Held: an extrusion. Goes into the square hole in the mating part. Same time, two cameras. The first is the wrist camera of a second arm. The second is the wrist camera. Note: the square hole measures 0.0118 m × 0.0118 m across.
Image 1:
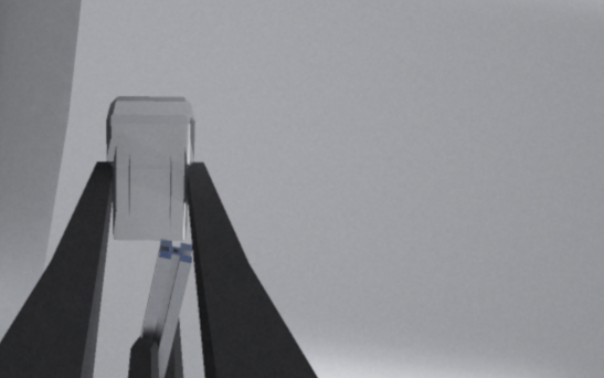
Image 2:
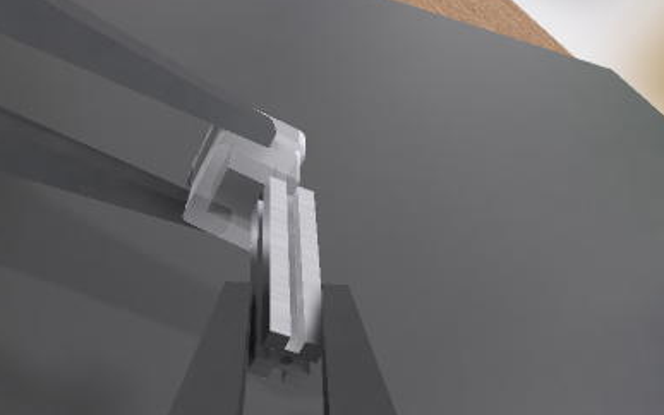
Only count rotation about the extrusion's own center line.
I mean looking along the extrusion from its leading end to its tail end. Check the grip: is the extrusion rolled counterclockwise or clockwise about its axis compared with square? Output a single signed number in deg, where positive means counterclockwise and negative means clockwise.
22.2
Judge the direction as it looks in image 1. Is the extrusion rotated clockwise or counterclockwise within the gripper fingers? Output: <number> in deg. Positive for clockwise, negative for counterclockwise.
-22.2
